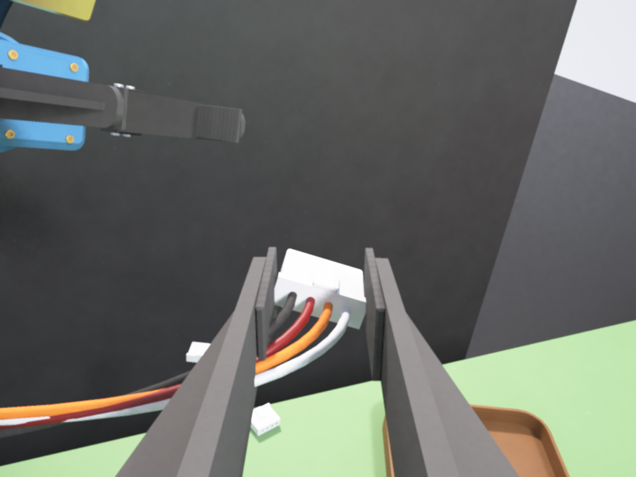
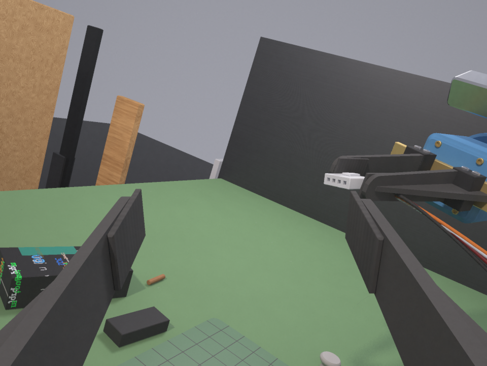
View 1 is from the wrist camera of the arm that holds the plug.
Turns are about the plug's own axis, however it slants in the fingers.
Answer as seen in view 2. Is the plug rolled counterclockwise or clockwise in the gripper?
counterclockwise

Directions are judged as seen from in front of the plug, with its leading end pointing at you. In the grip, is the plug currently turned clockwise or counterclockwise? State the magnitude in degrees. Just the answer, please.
17° counterclockwise
